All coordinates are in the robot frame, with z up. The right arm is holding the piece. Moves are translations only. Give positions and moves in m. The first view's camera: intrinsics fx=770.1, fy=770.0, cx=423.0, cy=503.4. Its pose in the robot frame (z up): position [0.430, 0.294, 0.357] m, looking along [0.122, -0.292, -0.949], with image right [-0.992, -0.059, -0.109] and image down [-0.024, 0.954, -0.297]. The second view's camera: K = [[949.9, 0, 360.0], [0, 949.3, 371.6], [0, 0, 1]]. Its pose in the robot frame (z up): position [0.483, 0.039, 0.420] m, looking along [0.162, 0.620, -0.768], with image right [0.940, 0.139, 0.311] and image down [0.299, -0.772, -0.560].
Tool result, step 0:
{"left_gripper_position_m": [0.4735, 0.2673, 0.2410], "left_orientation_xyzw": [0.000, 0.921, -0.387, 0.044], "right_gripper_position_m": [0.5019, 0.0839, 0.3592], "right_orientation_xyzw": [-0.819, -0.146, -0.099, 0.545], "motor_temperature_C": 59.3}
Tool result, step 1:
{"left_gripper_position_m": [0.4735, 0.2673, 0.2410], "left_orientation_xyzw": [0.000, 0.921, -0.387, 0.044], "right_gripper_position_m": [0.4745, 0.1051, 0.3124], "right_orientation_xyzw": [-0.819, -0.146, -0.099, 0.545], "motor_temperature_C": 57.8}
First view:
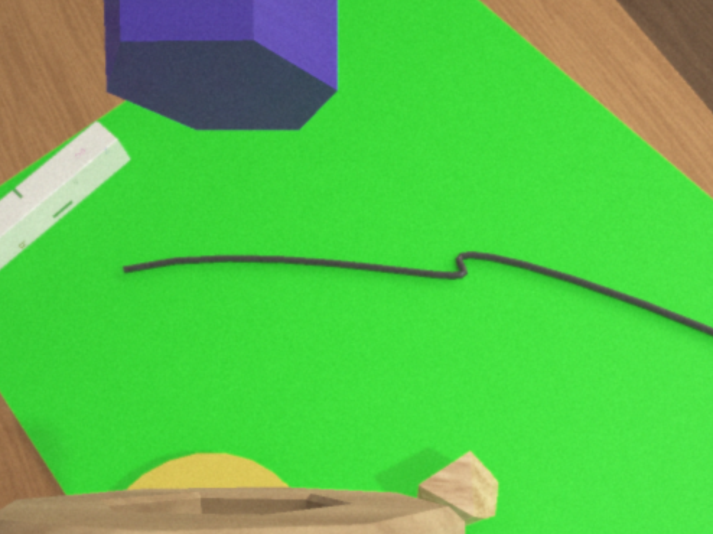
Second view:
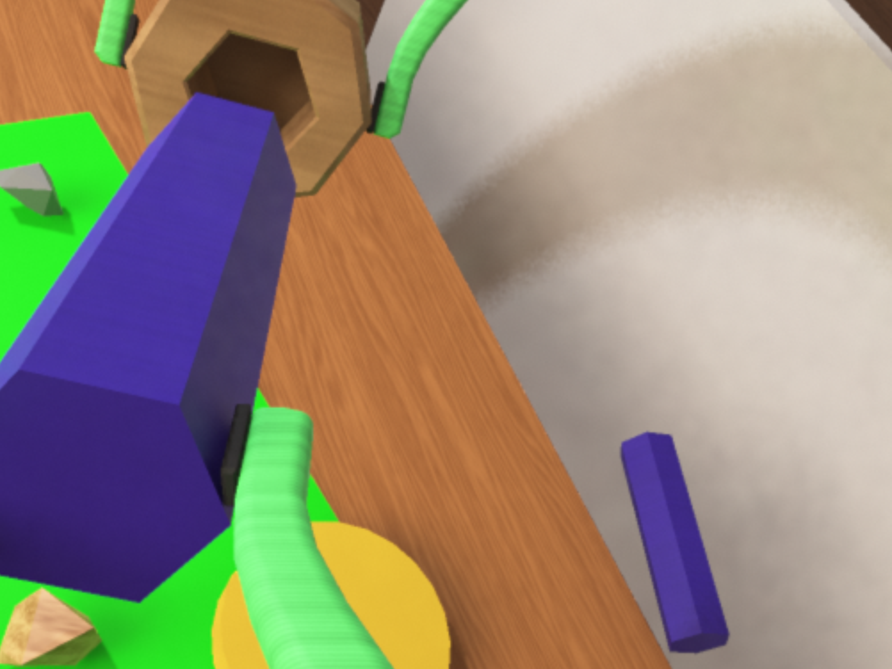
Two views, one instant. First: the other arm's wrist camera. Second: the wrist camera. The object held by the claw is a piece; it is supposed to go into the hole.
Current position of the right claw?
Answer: [0.4745, 0.1051, 0.3124]
